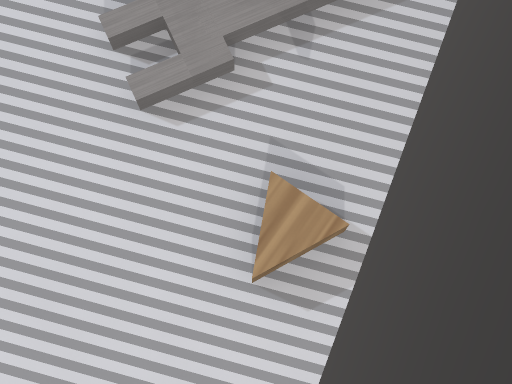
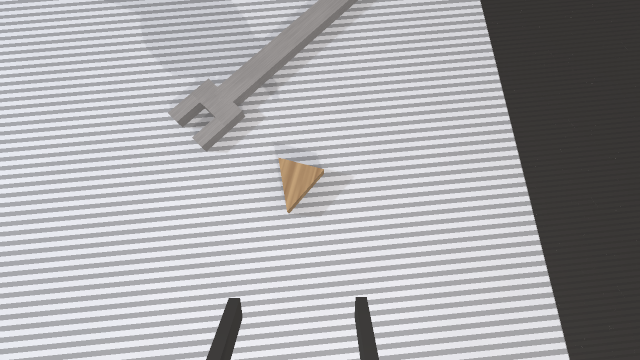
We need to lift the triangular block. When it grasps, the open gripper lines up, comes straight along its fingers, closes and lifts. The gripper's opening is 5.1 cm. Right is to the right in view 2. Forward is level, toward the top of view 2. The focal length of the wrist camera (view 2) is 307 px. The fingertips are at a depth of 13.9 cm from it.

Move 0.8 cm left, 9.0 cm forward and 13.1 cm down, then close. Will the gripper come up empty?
Yes

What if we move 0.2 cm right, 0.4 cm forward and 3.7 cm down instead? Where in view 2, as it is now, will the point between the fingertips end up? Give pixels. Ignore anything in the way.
(305, 286)

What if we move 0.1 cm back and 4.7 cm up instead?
(287, 336)

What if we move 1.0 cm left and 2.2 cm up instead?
(267, 315)

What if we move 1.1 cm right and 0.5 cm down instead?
(322, 303)

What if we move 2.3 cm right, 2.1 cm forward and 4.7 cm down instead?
(341, 256)

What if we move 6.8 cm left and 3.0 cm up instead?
(101, 320)

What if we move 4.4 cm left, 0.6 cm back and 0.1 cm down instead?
(202, 318)

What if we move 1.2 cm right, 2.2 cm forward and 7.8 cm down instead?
(323, 253)
